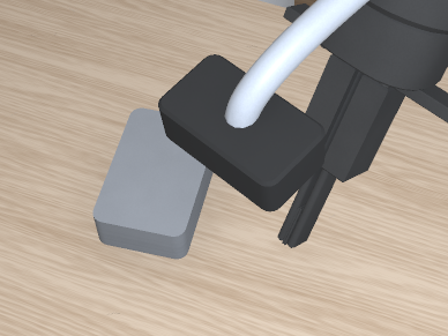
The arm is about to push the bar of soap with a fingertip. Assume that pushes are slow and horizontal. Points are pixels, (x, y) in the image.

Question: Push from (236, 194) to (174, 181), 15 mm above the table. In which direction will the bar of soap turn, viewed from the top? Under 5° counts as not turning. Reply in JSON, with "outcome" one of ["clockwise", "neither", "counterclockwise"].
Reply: {"outcome": "neither"}

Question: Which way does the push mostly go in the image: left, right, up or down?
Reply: left
